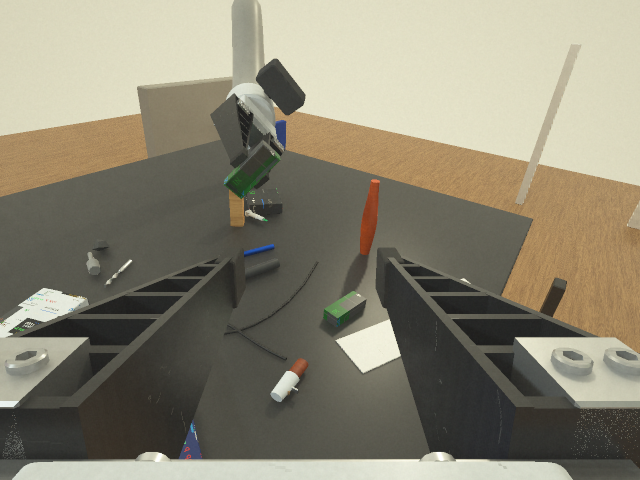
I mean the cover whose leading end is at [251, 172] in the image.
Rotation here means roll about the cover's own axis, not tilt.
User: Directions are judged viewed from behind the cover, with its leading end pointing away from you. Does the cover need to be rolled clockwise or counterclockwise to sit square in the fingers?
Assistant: Counterclockwise

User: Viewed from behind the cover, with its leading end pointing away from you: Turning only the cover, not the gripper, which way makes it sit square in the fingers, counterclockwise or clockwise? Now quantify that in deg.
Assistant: Counterclockwise, 5°

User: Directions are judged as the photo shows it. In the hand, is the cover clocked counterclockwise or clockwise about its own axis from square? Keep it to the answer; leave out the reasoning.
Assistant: Counterclockwise
